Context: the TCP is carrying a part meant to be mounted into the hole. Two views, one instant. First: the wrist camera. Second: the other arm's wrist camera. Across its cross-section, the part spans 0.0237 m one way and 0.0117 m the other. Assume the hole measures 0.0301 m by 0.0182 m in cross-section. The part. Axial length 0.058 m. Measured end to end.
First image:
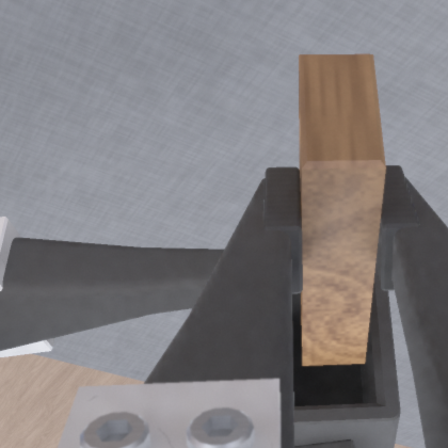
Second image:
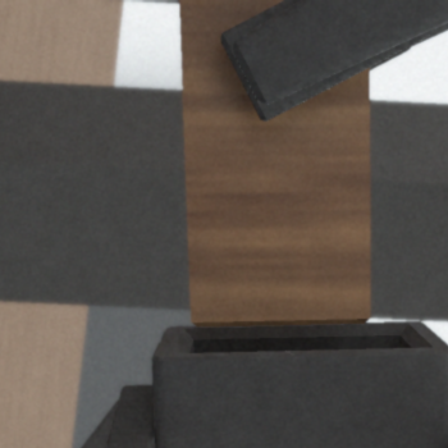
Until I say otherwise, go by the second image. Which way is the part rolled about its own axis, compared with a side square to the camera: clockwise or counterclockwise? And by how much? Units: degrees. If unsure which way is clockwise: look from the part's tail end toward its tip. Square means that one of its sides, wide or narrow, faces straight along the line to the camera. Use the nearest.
Counterclockwise, 2°
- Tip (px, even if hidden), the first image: (331, 313)
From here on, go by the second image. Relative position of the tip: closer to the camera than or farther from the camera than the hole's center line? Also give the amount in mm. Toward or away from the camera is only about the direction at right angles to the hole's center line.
Farther, 1.0 mm
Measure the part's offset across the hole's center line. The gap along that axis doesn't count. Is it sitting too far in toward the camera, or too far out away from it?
Too far out away from it
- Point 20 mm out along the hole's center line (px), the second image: (298, 188)
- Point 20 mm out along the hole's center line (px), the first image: (327, 273)
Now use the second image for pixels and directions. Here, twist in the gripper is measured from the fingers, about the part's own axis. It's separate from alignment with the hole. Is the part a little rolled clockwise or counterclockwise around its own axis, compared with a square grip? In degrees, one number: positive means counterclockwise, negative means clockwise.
0
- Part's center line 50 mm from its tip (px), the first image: (338, 139)
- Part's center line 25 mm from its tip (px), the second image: (276, 133)
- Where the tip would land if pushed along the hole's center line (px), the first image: (330, 319)
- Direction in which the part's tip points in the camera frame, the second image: [0.01, 0.98, 0.20]
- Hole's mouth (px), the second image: (300, 337)
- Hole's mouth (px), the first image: (325, 331)
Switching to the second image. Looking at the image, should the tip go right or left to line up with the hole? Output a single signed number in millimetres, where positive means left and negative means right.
-2.8
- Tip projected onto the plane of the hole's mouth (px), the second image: (280, 336)
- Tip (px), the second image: (280, 319)
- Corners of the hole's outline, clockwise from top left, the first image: (278, 269), (366, 267), (377, 399), (279, 403)
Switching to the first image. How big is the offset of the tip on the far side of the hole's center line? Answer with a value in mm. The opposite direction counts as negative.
2.8
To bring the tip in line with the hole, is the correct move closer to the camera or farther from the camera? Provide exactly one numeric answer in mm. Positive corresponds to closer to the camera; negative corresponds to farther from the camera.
2.8
